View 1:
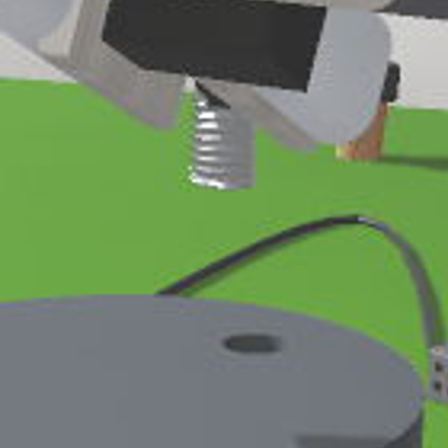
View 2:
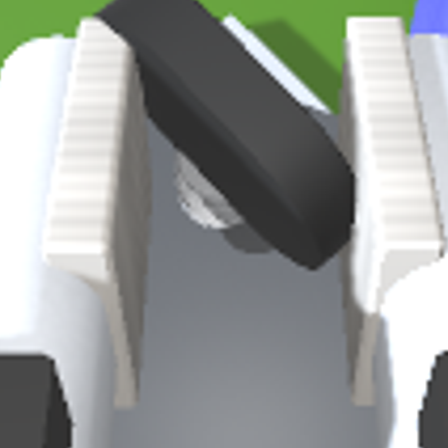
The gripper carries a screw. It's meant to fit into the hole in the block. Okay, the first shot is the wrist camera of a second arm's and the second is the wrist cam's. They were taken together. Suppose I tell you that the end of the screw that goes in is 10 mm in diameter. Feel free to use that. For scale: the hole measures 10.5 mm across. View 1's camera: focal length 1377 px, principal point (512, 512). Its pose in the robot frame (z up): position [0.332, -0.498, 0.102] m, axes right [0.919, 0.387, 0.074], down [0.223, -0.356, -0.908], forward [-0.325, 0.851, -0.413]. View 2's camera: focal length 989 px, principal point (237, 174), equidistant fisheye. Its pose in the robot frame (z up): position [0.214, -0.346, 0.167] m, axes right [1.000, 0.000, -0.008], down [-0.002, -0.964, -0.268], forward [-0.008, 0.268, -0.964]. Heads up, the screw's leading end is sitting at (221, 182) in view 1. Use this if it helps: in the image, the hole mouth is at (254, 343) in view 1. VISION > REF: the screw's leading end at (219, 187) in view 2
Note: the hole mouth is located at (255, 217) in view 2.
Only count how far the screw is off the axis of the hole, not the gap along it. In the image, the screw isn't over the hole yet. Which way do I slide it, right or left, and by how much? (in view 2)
Right, 4 mm

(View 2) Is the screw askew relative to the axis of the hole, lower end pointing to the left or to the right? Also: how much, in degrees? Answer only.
left, 3°

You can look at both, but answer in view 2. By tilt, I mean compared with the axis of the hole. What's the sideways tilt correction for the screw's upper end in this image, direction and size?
Left, 3°

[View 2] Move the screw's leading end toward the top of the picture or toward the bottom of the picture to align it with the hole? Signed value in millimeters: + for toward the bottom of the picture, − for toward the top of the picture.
-2

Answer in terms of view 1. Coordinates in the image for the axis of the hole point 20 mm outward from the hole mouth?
(254, 220)

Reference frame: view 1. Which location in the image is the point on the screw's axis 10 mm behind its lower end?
(223, 116)

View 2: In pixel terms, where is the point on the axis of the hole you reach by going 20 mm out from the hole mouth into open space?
(257, 180)

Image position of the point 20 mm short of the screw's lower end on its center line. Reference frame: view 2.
(225, 133)

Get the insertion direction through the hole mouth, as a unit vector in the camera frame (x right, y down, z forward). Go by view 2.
[0.01, 0.27, 0.96]

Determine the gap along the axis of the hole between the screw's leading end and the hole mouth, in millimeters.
26 mm

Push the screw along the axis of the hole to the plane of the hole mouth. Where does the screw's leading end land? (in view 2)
(224, 233)

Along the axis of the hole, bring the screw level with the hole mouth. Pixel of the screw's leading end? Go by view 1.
(223, 342)

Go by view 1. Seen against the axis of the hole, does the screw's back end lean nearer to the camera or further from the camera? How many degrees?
nearer, 2°
